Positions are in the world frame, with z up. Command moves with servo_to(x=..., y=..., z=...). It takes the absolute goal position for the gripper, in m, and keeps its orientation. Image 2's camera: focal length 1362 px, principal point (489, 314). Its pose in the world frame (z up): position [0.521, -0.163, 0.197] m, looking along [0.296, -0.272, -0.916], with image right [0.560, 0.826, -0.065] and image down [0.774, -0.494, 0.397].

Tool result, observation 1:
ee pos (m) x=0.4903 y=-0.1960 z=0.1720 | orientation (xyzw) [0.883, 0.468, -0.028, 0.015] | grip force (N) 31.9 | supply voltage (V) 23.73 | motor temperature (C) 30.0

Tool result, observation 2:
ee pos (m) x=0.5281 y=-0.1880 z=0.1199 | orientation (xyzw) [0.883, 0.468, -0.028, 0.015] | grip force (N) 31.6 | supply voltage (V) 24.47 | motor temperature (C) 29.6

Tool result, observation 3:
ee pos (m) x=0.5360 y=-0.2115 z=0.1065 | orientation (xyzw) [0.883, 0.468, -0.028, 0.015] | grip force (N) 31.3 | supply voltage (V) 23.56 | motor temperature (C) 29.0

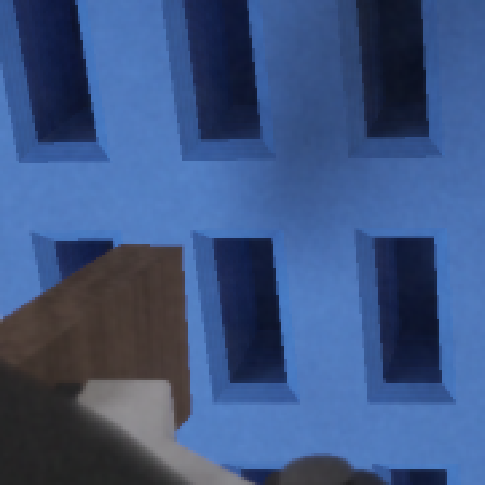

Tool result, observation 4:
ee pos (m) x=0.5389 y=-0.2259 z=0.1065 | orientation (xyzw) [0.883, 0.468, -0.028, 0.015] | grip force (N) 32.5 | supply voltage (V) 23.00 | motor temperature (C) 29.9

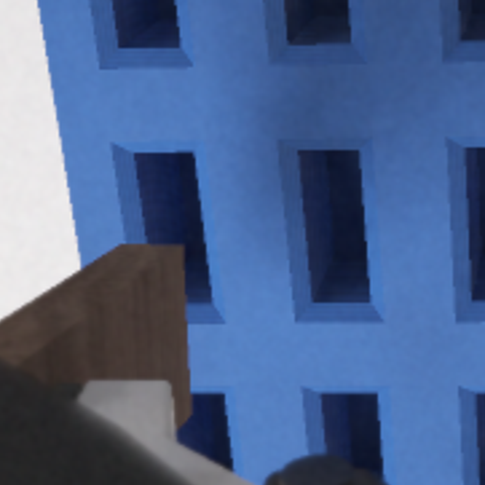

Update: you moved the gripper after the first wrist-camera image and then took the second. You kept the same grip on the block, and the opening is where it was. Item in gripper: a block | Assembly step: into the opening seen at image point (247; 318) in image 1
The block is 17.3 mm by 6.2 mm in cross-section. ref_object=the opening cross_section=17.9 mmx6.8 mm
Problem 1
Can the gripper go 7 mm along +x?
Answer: servo_to(x=0.5459, y=-0.2259, z=0.1065)

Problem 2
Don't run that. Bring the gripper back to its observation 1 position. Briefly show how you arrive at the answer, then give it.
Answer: Now at x=0.5389 y=-0.2259 z=0.1065
Move by x=-0.0486 y=0.0299 z=0.0655
x: 0.5389 - 0.0486 = 0.4903
y: -0.2259 + 0.0299 = -0.1960
z: 0.1065 + 0.0655 = 0.1720
=> servo_to(x=0.4903, y=-0.1960, z=0.1720)
